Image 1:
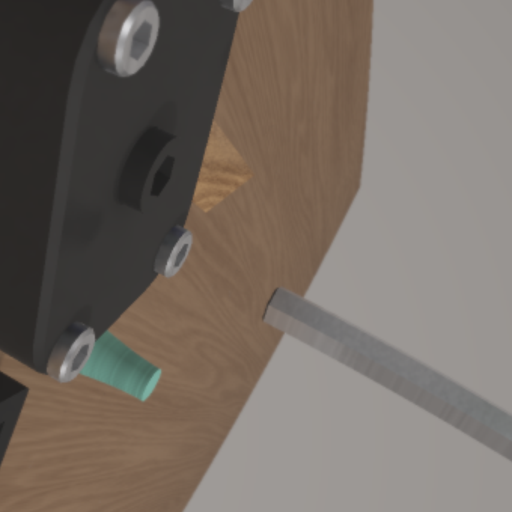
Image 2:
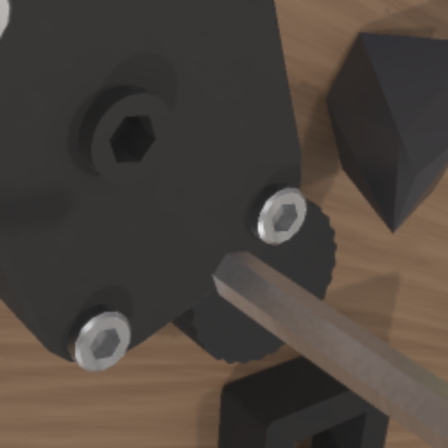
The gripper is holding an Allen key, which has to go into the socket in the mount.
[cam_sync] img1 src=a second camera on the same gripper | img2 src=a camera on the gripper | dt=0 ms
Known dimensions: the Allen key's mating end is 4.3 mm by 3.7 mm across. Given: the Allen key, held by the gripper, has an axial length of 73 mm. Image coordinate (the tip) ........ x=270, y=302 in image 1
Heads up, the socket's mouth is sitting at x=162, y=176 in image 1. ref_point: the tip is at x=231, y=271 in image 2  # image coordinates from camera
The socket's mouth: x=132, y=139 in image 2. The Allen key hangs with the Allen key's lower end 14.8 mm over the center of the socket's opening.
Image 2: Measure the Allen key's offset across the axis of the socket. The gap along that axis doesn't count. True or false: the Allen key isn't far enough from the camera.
False
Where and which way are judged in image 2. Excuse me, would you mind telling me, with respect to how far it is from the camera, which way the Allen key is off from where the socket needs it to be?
Too far from the camera
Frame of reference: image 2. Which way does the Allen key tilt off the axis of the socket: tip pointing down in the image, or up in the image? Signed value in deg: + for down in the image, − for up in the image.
1.0
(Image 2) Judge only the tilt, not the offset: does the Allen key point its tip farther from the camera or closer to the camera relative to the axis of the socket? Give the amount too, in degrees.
Farther, 1.8 degrees
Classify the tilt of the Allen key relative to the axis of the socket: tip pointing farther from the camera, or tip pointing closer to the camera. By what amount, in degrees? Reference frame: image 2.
Farther, 1.8 degrees
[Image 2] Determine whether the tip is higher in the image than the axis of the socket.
No
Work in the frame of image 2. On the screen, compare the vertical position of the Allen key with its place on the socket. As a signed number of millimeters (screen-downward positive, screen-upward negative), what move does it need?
-4.4 mm
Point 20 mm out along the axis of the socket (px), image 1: x=343, y=268
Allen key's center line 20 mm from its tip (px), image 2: x=389, y=380
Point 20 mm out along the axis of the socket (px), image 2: x=260, y=224
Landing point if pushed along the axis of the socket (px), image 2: x=143, y=206
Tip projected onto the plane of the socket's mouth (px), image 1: x=144, y=236
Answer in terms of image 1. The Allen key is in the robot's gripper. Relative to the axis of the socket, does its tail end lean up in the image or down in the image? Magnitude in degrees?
Up, 1.7 degrees
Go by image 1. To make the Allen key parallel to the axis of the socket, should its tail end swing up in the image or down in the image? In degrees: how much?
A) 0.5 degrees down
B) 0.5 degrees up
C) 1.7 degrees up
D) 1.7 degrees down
D
